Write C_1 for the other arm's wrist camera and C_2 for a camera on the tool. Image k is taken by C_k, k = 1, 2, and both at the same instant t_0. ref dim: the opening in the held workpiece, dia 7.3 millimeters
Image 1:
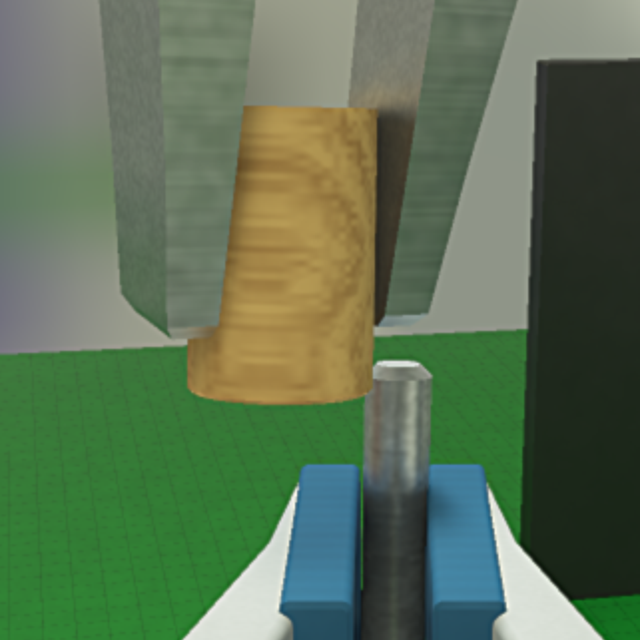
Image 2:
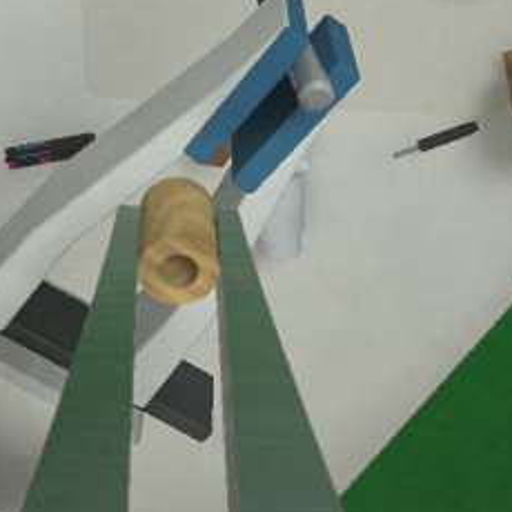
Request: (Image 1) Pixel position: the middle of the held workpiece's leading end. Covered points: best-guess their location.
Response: [280, 389]

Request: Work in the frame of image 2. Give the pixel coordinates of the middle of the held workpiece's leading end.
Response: [176, 207]

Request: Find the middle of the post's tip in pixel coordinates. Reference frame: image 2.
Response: [317, 99]

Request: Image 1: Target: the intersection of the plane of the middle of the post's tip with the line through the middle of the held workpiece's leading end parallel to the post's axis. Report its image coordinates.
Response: [280, 424]

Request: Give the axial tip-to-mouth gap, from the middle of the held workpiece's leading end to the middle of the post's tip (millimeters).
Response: 2.8 mm

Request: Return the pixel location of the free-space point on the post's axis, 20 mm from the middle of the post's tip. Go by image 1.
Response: [402, 158]

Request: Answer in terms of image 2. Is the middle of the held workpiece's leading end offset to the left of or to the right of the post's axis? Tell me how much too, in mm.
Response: Left, 31.1 mm

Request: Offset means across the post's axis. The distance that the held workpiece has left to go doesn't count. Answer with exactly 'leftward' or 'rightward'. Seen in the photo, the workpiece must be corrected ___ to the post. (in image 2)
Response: rightward

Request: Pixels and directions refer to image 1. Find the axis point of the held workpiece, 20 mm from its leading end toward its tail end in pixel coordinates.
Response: [281, 130]

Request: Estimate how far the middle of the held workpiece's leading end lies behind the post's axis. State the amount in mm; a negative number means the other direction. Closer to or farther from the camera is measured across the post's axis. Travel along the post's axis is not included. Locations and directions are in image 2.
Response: 15.9

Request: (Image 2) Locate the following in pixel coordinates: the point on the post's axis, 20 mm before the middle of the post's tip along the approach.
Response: [338, 146]

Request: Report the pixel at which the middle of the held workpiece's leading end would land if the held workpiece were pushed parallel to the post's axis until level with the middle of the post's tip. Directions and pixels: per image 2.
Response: [176, 200]

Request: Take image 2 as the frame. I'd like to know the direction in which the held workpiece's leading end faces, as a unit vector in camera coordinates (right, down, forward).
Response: [0.03, -0.43, 0.90]

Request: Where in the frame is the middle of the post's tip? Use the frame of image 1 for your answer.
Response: [398, 363]

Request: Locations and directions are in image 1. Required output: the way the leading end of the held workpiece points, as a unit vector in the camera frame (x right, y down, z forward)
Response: [-0.02, 0.98, 0.21]

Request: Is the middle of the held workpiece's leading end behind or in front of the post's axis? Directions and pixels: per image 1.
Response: In front

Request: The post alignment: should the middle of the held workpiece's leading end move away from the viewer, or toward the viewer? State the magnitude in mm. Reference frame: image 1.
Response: Away, 33.4 mm
